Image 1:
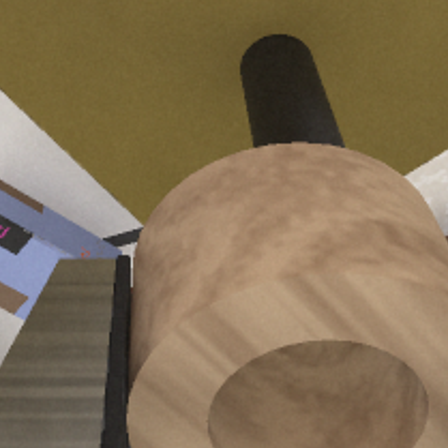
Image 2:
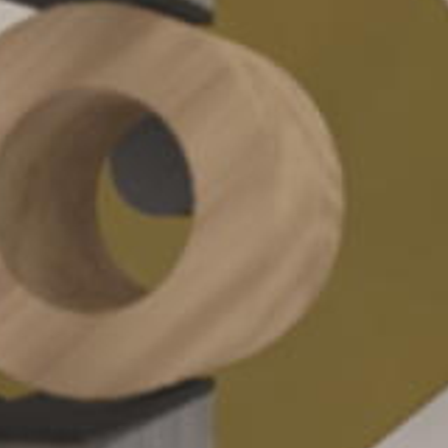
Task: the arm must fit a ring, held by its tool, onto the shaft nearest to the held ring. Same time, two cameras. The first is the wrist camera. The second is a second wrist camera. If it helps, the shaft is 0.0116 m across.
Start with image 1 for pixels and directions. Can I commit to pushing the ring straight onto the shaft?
Not yet. Shift the ring 4.8 mm to the right. Then slide it straight on.
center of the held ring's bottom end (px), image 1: (285, 272)
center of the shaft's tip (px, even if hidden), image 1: (325, 249)
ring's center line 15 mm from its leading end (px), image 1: (308, 377)
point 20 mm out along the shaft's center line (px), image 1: (365, 398)
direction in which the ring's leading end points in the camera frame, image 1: [-0.01, -0.48, 0.87]
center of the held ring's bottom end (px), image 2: (184, 202)
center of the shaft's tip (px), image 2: (160, 161)
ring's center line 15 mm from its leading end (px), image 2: (115, 201)
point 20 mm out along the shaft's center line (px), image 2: (64, 153)
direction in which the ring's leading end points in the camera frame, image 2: [0.21, -0.01, 0.98]
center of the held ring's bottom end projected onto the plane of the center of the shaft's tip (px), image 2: (186, 202)
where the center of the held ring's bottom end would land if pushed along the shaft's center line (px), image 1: (285, 269)
